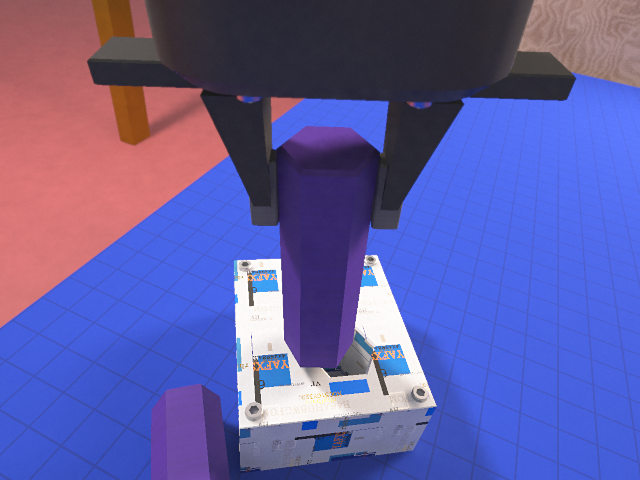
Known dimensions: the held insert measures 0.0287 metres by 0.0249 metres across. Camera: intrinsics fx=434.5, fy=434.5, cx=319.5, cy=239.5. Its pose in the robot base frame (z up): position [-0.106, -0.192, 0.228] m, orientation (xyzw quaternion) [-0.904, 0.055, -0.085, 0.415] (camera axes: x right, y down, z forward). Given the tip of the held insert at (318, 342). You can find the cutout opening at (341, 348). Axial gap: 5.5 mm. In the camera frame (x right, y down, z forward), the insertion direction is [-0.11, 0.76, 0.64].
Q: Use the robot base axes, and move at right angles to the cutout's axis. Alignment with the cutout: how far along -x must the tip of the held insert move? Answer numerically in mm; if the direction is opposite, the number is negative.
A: -10.9
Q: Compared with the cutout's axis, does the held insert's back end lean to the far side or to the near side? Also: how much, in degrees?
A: 3° to the near side
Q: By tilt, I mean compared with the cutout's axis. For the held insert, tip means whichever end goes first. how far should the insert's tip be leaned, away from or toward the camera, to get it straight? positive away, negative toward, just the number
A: -3°
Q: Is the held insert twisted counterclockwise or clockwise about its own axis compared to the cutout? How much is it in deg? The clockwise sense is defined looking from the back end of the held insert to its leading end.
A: 10° clockwise
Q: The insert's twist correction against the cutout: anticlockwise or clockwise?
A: The twist correction is anticlockwise.
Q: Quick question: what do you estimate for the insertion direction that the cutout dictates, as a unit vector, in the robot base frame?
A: [0.00, 0.00, -1.00]
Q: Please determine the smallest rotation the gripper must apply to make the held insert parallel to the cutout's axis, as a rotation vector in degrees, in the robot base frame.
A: [-2, 5, 0]
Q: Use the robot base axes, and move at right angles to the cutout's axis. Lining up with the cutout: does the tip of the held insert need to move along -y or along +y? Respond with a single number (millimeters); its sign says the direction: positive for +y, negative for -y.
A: -0.1
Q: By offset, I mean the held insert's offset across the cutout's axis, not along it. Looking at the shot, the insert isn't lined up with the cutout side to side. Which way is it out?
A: Left
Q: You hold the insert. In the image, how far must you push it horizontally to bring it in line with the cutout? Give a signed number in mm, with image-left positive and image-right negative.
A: -10.3 mm
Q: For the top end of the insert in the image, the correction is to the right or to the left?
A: right
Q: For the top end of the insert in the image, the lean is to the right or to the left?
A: left
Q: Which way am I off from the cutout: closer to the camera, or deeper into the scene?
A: Closer to the camera.
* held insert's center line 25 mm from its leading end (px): (320, 305)
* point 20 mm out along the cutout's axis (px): (348, 318)
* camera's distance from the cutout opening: 19.4 cm
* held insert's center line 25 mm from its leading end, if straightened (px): (325, 303)
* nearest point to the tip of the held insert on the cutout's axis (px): (343, 340)
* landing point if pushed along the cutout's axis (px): (317, 350)
